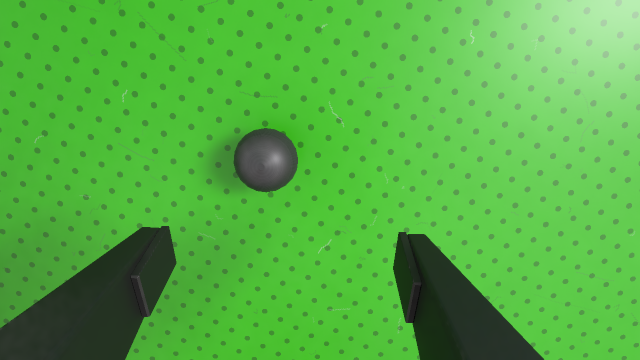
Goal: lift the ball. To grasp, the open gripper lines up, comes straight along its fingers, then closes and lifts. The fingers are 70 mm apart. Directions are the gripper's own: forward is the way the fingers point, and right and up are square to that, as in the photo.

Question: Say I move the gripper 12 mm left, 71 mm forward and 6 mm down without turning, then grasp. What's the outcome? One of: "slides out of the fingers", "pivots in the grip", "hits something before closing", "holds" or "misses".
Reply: holds

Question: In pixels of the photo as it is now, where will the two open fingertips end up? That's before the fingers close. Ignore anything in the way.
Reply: (201, 161) and (345, 165)

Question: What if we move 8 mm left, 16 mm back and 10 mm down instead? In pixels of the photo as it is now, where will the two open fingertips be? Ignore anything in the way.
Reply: (132, 305) and (372, 311)

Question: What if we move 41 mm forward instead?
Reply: (208, 180) and (378, 185)
